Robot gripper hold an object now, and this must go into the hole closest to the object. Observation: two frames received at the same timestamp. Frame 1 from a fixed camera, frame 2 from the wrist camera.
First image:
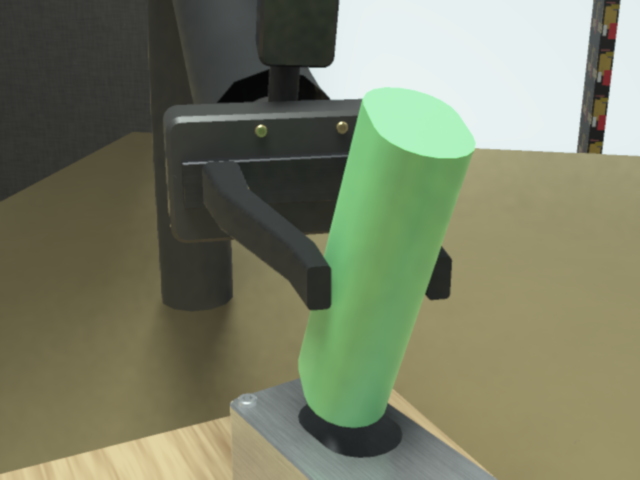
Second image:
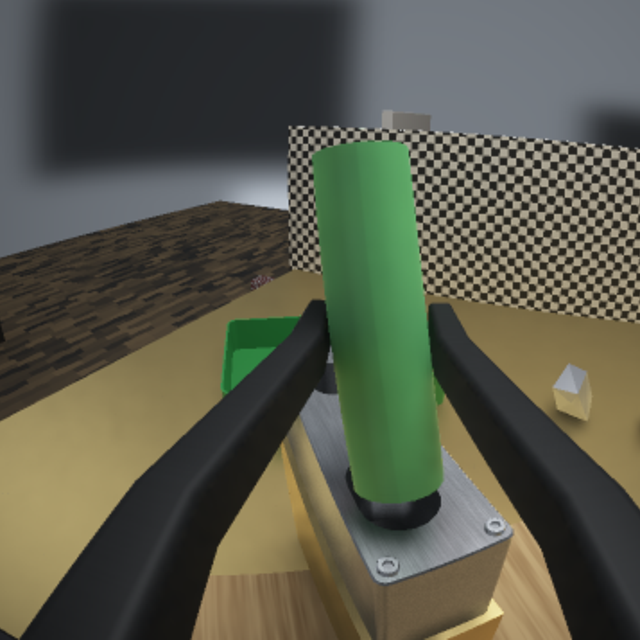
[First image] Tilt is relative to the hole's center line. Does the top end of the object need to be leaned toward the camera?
No
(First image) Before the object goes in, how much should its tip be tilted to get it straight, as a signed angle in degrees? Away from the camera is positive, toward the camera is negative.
-15°
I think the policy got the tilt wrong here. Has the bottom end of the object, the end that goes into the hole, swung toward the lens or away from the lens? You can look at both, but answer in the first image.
away
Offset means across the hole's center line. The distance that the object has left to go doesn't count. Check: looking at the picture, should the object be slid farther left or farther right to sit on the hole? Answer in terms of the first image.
Farther right
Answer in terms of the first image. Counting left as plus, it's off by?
2.8 mm
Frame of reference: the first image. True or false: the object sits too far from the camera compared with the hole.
True
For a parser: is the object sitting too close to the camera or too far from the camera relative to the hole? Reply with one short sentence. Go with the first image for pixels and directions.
It is too far from the camera.
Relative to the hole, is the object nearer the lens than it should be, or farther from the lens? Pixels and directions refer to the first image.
Farther
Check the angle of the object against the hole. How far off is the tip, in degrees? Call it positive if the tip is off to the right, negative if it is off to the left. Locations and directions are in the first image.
-11°
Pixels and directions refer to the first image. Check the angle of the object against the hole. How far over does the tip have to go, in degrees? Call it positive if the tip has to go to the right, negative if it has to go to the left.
+11°
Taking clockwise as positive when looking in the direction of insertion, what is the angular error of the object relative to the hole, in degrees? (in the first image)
22°
